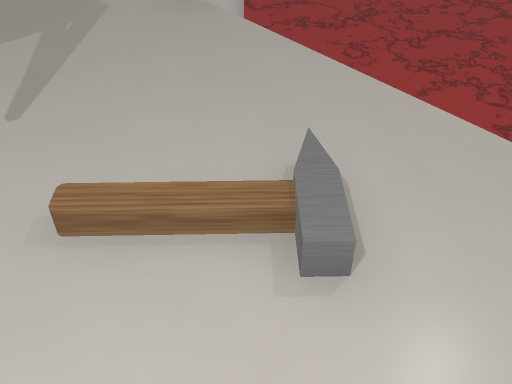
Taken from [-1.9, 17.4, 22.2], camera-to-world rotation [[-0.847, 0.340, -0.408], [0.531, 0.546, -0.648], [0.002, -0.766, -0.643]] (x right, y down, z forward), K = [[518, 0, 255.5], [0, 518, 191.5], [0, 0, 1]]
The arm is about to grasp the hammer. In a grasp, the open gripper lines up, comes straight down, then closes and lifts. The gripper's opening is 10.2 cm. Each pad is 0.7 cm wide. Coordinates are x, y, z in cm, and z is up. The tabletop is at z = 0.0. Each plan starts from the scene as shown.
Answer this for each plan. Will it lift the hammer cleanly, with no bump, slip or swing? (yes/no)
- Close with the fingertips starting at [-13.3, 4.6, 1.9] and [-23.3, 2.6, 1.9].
no
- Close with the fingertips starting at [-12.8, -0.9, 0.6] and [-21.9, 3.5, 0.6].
yes
